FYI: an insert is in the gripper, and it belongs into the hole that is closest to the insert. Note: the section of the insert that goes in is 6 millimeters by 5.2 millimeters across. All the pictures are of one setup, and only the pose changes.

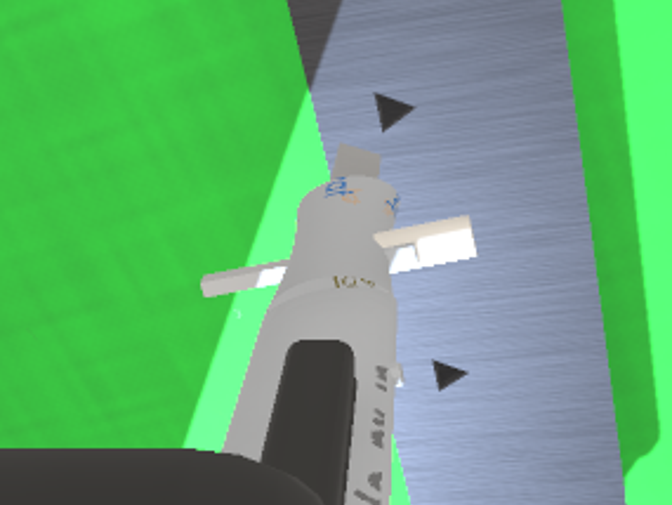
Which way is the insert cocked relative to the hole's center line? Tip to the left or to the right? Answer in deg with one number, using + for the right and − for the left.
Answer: -3
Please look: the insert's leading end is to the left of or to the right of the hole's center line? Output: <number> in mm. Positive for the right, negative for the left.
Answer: -2.8
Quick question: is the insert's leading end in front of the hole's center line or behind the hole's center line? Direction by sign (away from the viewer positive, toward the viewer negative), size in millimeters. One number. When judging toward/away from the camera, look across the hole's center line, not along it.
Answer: -2.2
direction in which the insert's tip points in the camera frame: [0.00, -0.28, 0.96]
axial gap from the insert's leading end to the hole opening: 23.4 mm

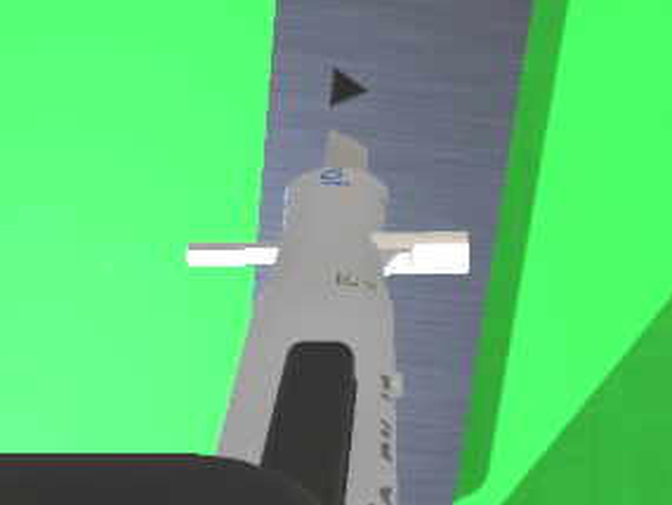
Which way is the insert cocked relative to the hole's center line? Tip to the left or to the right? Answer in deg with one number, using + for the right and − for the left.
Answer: -2
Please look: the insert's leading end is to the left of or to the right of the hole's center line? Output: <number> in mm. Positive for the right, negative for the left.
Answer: 2.0
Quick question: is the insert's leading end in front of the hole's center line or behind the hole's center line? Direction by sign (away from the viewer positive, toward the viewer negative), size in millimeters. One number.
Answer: -0.5
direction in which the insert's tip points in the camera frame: [-0.03, -0.30, 0.95]
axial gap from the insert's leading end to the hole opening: 29.4 mm

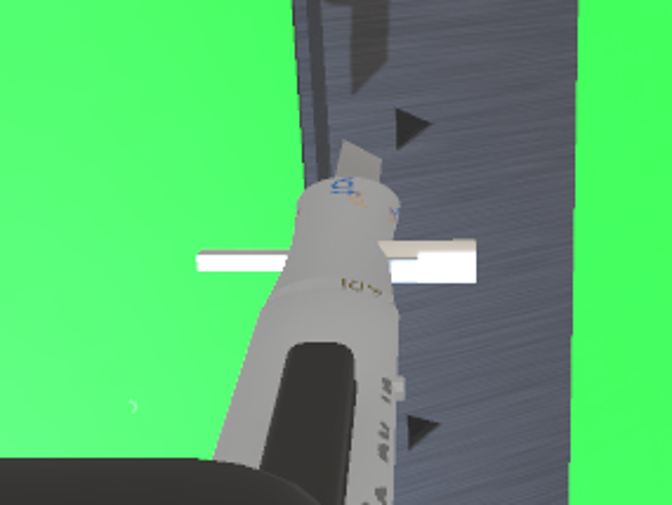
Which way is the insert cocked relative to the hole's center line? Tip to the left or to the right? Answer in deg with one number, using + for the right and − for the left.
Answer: 21
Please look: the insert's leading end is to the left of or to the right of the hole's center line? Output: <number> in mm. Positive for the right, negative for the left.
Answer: -11.6
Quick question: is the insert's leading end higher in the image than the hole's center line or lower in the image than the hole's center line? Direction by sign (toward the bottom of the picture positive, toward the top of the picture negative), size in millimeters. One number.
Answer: 0.3
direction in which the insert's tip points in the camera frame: [0.00, -0.28, 0.96]
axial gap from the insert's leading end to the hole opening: 10.2 mm

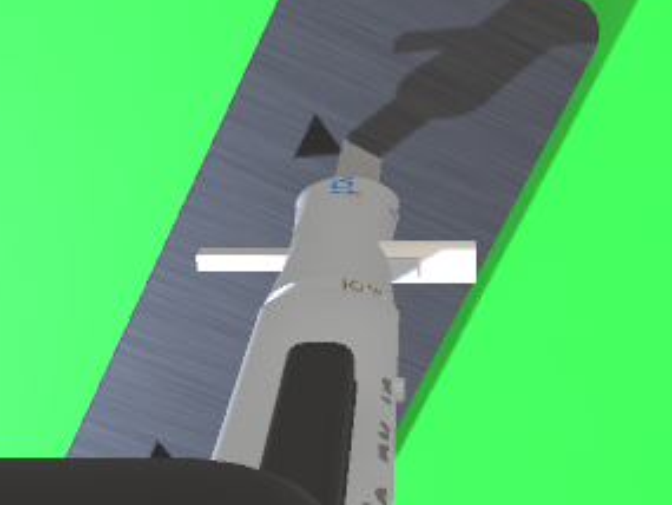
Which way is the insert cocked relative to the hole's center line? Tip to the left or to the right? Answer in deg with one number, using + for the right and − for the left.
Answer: 7
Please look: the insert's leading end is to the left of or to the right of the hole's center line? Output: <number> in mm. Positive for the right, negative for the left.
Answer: 4.9
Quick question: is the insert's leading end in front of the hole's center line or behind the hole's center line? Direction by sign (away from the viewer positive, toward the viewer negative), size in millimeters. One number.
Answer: 3.1
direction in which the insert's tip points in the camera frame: [0.00, -0.28, 0.96]
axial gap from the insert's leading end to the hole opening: 0.5 mm

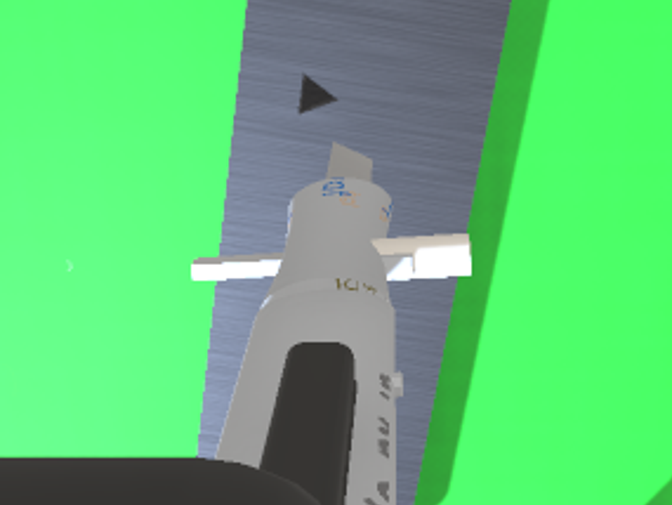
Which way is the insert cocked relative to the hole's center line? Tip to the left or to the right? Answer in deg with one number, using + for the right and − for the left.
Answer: -1
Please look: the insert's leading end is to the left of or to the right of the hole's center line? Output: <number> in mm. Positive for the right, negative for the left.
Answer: 7.7
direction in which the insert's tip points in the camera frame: [-0.02, -0.27, 0.96]
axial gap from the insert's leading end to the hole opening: 26.5 mm

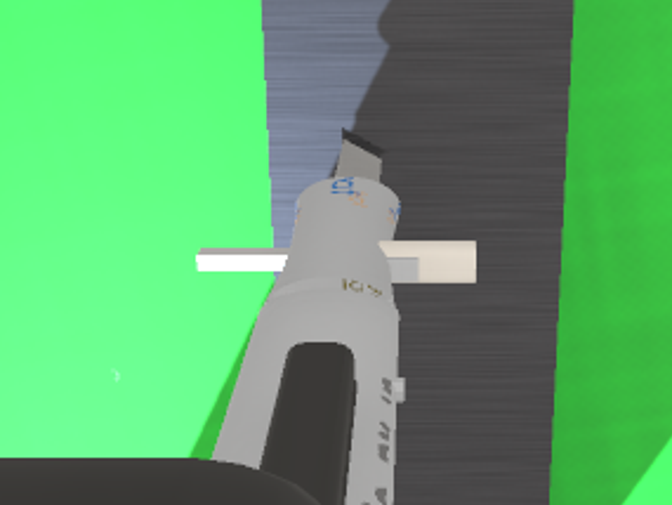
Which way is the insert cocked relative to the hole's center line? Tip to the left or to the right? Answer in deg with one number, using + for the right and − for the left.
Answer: 0
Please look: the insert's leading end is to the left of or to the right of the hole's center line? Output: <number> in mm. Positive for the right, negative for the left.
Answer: 0.0
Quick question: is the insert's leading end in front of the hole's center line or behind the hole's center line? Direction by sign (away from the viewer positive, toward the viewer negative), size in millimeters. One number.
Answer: 0.0
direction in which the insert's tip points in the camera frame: [0.00, -0.28, 0.96]
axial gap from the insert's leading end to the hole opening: 2.7 mm

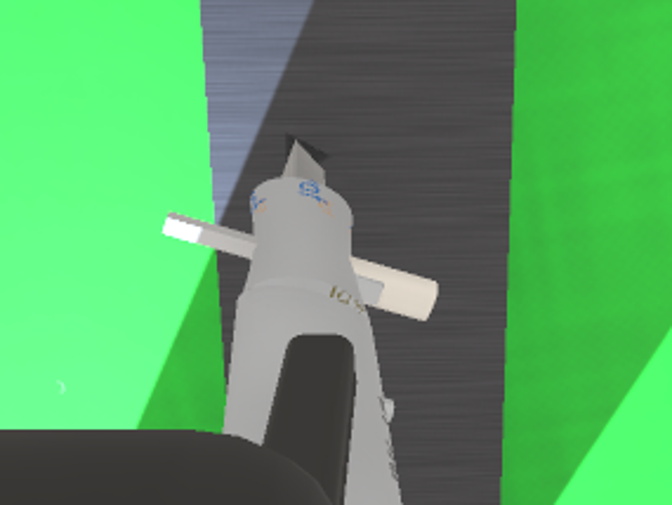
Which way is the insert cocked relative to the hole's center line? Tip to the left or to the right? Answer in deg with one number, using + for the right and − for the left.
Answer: -6
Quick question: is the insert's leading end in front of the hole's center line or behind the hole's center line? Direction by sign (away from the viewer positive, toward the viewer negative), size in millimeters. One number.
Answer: 0.1
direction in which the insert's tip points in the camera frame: [-0.13, -0.27, 0.95]
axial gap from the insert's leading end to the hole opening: 1.8 mm

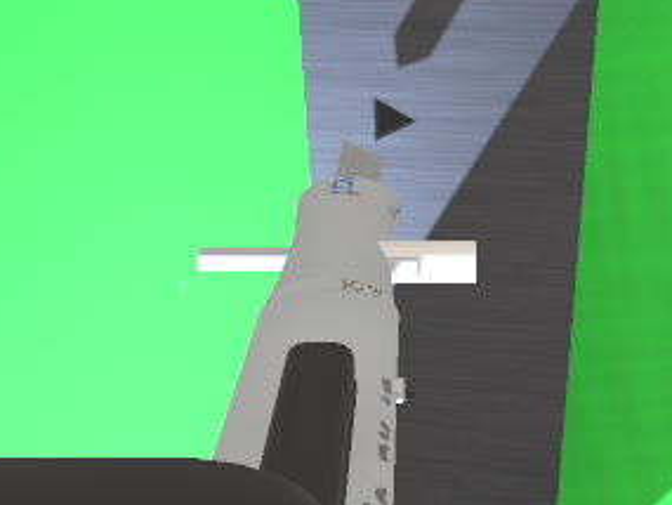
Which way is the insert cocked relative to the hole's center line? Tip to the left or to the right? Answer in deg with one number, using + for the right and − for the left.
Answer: -4
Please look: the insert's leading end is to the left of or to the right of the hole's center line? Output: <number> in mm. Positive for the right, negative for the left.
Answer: -2.6
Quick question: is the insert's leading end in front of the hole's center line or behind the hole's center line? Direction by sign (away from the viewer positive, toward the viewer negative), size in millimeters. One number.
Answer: 1.1
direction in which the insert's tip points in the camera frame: [0.00, -0.28, 0.96]
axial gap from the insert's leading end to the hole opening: 11.8 mm
